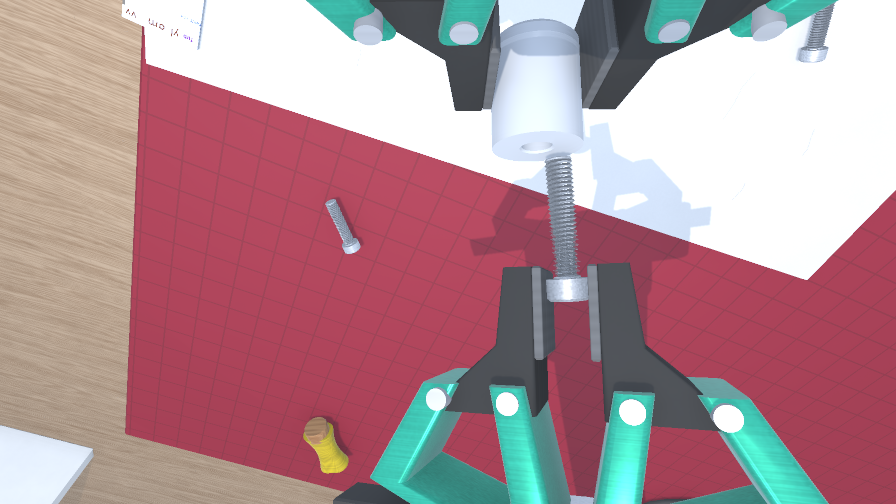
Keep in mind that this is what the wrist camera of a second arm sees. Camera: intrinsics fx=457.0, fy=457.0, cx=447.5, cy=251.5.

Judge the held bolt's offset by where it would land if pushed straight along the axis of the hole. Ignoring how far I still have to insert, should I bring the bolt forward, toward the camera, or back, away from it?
I should bring it forward.
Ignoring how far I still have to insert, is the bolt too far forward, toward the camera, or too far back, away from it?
It's too far back.
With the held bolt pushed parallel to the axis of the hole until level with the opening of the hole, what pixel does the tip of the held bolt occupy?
(557, 152)
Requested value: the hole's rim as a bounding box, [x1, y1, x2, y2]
[521, 142, 552, 152]
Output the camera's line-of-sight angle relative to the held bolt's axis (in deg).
78 degrees
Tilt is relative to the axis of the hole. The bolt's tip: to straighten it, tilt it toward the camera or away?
Away, by 5°.
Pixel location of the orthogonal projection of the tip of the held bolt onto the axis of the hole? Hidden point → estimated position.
(537, 154)
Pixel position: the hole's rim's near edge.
(536, 142)
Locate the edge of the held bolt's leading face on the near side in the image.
(558, 156)
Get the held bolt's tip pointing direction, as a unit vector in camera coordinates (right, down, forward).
[-0.07, -1.00, 0.04]
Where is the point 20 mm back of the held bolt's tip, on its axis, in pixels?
(565, 249)
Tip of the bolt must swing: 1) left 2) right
2
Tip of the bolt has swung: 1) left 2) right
1
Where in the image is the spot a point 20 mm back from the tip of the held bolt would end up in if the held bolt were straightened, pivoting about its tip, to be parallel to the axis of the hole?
(561, 249)
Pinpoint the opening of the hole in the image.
(537, 147)
